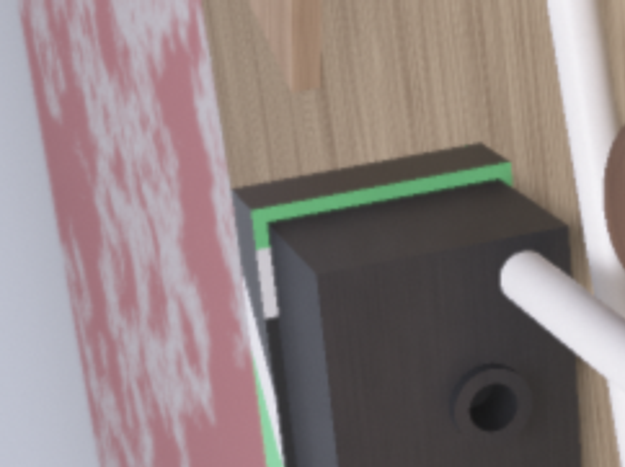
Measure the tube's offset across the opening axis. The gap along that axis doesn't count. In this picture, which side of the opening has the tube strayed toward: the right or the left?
It has strayed toward the left.

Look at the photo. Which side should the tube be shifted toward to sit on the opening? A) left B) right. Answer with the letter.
B

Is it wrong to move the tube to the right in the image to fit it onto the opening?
No

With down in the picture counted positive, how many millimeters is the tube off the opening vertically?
-23 mm

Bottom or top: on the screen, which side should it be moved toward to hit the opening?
bottom
